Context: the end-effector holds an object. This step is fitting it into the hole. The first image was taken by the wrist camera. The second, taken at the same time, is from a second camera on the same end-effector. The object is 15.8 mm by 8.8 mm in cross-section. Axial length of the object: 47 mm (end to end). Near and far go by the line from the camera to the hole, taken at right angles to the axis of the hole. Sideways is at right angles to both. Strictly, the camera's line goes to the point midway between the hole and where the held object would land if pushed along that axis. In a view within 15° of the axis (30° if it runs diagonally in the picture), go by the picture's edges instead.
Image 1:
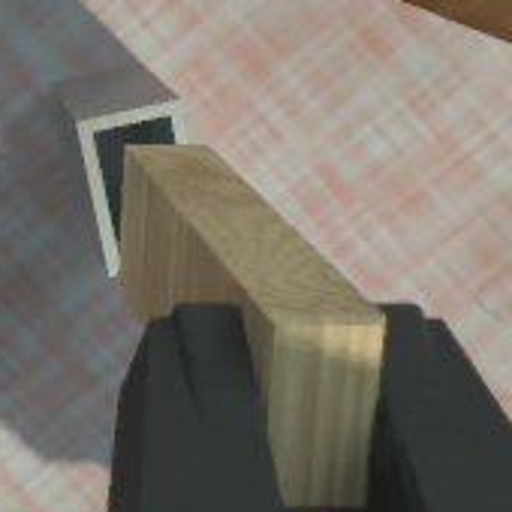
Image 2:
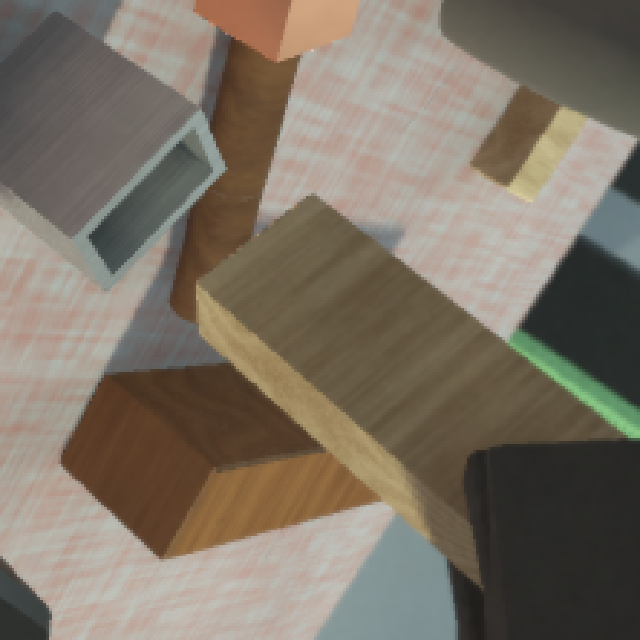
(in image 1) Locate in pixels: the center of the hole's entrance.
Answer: (144, 189)
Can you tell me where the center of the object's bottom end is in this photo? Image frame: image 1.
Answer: (161, 214)
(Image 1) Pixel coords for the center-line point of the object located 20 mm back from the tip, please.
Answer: (215, 283)
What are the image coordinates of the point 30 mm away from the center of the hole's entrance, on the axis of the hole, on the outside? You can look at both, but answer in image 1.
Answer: (206, 272)
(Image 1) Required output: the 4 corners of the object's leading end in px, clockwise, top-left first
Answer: (128, 148), (201, 148), (193, 279), (121, 279)
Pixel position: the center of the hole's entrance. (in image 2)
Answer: (152, 202)
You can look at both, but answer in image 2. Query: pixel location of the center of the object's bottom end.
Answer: (252, 261)
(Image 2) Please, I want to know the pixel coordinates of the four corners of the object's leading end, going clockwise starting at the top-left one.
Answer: (196, 280), (306, 196), (304, 243), (199, 325)
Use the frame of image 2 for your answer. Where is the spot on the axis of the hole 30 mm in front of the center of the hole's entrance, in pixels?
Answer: (371, 365)
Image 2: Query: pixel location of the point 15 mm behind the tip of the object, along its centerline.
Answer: (363, 353)
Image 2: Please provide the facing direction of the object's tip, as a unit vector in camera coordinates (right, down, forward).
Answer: [-0.63, -0.57, 0.52]
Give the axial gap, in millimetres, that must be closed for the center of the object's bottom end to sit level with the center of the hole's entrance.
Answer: 13.8 mm
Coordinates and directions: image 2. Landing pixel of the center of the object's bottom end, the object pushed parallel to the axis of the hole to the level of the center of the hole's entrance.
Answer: (158, 191)
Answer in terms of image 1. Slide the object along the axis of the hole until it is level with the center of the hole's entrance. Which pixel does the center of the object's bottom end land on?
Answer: (136, 181)
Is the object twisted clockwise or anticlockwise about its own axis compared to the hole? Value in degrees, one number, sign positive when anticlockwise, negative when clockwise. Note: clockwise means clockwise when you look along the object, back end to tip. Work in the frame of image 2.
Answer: -13.7
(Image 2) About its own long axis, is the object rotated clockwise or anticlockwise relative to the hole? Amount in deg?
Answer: 13.7° clockwise
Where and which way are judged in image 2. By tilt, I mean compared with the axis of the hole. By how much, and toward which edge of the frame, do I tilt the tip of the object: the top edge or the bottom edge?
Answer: 3.2° toward the bottom edge
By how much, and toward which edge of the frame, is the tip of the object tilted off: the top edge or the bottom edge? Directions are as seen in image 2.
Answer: 3.2° toward the top edge
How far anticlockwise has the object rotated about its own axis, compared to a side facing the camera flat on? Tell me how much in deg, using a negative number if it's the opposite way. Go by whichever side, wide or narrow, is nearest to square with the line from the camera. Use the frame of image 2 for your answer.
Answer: -26.7
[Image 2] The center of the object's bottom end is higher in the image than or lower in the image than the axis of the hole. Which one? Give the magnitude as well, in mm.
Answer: 1.3 mm higher
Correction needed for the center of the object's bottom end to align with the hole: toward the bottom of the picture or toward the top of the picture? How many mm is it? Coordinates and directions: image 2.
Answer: 1.3 mm down
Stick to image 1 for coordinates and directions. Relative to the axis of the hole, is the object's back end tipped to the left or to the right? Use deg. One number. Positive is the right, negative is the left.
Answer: 2.6
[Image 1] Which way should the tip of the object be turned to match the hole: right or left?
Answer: Right
